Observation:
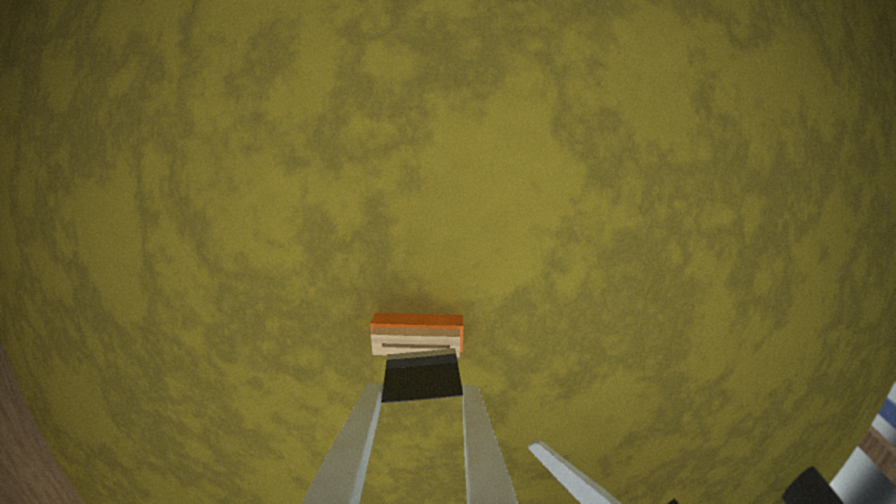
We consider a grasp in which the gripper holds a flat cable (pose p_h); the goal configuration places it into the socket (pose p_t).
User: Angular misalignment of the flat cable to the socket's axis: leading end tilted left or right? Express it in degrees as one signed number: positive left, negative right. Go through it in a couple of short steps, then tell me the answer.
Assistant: Leading end at (421, 352)
20 mm back along its center line: (421, 382)
If it were straight, that would be at (417, 382)
The difference has a component of 4.2 px right
At about 2.89 px/mm, that's 4.2 / 2.89 = 1.5 mm
Its tail end leans asin(1.5 / 20) = 4° that way, so its leading end points left
So: +4
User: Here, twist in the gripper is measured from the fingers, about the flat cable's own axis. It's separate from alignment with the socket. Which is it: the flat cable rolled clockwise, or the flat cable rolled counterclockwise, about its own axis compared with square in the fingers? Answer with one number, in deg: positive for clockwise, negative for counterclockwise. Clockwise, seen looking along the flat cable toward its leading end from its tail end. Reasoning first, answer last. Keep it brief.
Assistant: Across its leading end, its midline runs from (388, 355) to (454, 348)
Square in the fingers, that would run from (387, 352) to (454, 351)
So it's rolled about 6° counterclockwise
So: -6
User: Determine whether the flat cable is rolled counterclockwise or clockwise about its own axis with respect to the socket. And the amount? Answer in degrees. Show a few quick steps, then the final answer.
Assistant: Across its leading end, its midline runs from (388, 355) to (454, 348)
Matched to the socket, that would run from (387, 352) to (454, 351)
So it's rolled about 6° counterclockwise
So: counterclockwise, 6°
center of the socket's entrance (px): (415, 346)
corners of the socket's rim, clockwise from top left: (381, 343), (449, 345), (449, 348), (381, 347)
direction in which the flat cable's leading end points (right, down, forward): [-0.07, -0.29, 0.95]
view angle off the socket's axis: 31°
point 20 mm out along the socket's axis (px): (410, 374)
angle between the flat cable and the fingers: 4°
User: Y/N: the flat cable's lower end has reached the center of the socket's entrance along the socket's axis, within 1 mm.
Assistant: no
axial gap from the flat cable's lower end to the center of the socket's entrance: 4.4 mm
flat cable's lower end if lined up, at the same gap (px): (414, 352)
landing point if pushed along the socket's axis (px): (421, 346)
